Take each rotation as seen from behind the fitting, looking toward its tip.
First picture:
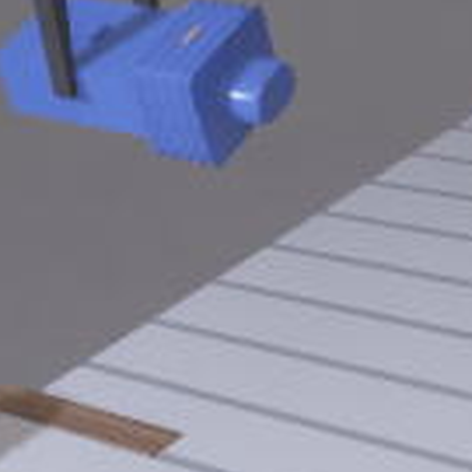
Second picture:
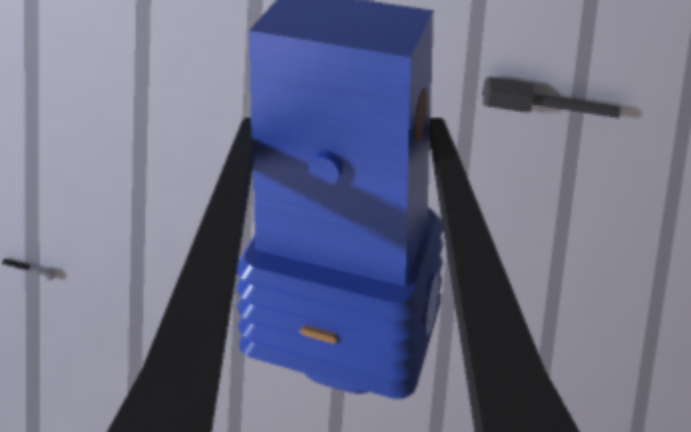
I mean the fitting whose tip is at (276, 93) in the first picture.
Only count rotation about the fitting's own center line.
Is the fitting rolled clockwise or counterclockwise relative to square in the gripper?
clockwise

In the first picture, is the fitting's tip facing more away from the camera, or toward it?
toward
